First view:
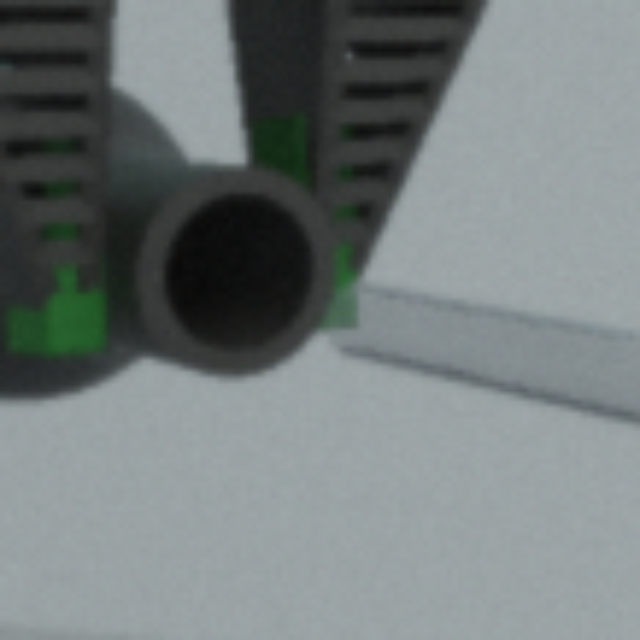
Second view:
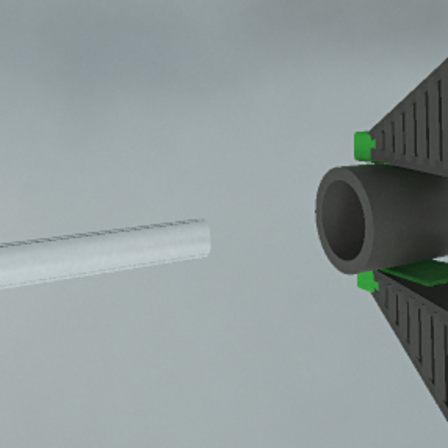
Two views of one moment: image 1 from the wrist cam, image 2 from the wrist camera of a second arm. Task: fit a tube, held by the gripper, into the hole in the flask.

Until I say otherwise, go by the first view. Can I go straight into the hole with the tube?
Yes. It's lined up and straight, so slide it straight in.
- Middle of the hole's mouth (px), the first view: x=240, y=271
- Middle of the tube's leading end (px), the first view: x=359, y=320
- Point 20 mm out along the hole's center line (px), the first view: x=323, y=287
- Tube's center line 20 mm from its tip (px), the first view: x=462, y=341
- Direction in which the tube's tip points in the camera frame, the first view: [-0.57, 0.04, 0.82]
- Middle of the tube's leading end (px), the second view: x=203, y=237
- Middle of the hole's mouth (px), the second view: x=342, y=220
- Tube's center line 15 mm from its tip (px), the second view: x=117, y=249
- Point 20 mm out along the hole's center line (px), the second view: x=249, y=233
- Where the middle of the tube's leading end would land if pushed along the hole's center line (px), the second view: x=335, y=218
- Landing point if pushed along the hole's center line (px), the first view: x=241, y=295
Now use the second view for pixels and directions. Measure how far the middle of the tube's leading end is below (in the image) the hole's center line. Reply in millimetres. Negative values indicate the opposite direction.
-0.5
